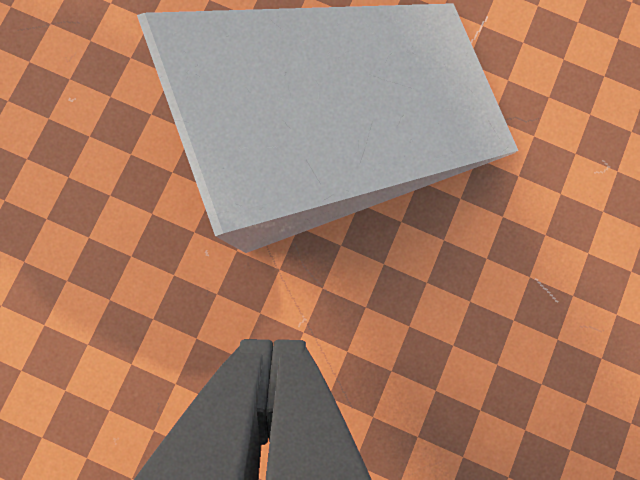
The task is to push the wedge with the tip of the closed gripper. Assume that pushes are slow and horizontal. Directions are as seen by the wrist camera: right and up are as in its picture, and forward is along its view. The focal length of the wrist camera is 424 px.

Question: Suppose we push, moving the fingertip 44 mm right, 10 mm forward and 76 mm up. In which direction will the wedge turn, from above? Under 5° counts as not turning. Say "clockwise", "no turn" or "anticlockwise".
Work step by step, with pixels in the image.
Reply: The push goes from (274, 357) to (422, 99).
In the image, it goes mostly up.
The center of mass is at (313, 122). Projected to the push's height, it's at (313, 113).
The push's line passes right of the center of mass.
Pushing up, right of the center of mass, turns it counterclockwise.
Answer: anticlockwise

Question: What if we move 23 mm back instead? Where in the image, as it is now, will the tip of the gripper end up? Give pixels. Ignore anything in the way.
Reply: (263, 385)
